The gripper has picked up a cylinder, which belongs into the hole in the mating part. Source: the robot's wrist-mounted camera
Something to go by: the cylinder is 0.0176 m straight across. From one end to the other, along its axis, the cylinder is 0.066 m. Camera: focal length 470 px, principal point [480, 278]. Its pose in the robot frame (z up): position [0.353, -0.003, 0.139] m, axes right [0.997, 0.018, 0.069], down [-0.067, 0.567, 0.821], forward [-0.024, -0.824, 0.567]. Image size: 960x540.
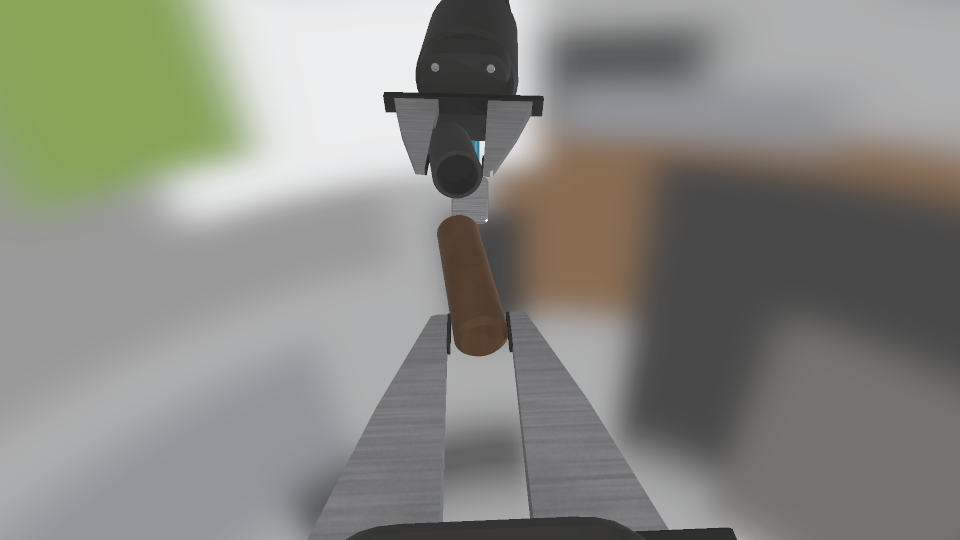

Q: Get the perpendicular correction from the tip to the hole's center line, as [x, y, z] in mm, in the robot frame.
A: [6.7, -0.9, 0.2]
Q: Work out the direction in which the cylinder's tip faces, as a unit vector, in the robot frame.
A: [-0.14, -0.99, -0.07]
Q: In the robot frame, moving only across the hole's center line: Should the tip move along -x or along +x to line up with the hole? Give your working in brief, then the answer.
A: Move right ≈ 6.7 mm, along [0.98, -0.13, -0.14]
Move to the far side ≈ 1.1 mm, along [0.13, -0.04, 0.99]
x: 6.7 × 0.98 + 1.1 × 0.13 = 6.7 mm
Answer: +x
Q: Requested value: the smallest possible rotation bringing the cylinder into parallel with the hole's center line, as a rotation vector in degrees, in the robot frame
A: [-3, 0, 0]
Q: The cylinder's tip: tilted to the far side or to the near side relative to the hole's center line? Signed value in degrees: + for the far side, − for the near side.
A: -3
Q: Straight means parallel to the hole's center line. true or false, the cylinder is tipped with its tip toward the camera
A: true
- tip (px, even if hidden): [457, 230]
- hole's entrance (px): [457, 175]
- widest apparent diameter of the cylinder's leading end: 33 px
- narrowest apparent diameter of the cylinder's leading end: 28 px
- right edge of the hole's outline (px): [478, 169]
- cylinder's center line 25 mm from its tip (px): [465, 265]
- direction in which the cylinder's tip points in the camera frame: [-0.16, -0.60, 0.78]
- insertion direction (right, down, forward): [-0.15, -0.57, 0.81]
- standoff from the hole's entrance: 58.9 mm
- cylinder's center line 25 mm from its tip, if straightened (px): [464, 262]
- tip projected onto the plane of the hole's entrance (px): [444, 176]
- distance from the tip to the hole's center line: 6.8 mm
